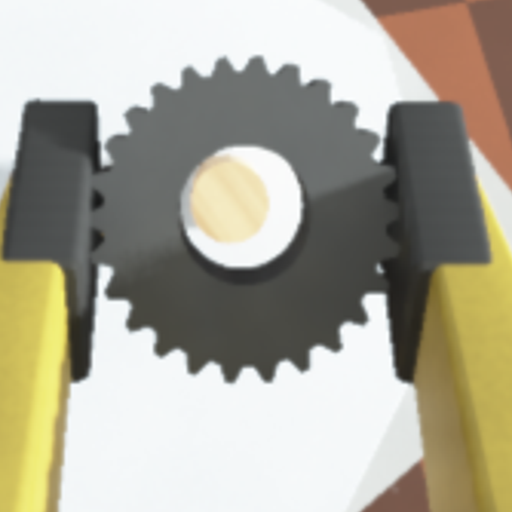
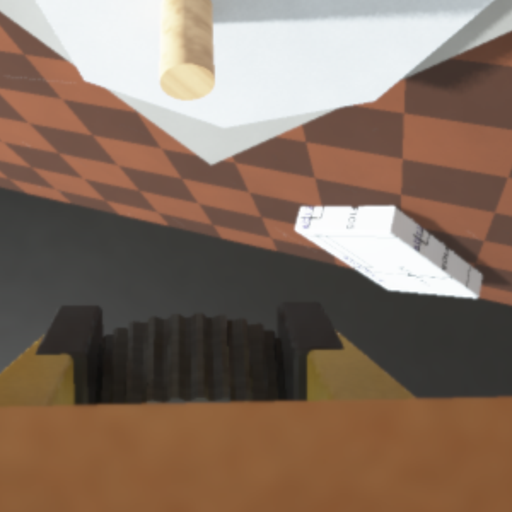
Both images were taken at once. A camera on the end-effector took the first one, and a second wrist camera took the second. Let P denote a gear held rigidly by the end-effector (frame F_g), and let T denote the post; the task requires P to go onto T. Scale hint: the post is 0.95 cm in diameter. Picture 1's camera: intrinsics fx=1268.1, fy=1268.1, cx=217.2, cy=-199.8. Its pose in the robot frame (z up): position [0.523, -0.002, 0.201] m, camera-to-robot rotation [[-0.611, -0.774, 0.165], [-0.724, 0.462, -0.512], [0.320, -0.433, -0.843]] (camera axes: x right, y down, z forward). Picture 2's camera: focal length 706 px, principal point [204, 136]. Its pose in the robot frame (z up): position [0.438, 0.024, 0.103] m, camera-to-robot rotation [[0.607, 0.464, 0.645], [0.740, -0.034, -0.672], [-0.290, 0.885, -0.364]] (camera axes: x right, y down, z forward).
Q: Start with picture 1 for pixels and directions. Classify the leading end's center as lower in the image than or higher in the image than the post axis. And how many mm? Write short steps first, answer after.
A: Leading end at [240, 203], post at [230, 203]
Gap along the axis ≈ 44.9 mm
Pushed straight on, it lands at [230, 169]
Its miss has a component of 33.8 px up in the image
Scale that way ≈ 8.6 px/mm
Offset = 33.8 / 8.6 = 3.9 mm
Answer: 3.9 mm higher
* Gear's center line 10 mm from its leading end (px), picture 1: [244, 215]
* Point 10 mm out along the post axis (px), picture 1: [232, 211]
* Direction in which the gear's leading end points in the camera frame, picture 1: [-0.01, 0.22, 0.98]
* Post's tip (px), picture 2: [187, 82]
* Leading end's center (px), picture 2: [190, 349]
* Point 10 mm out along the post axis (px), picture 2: [187, 129]
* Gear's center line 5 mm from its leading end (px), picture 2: [191, 386]
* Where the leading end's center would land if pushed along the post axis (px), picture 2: [188, 97]
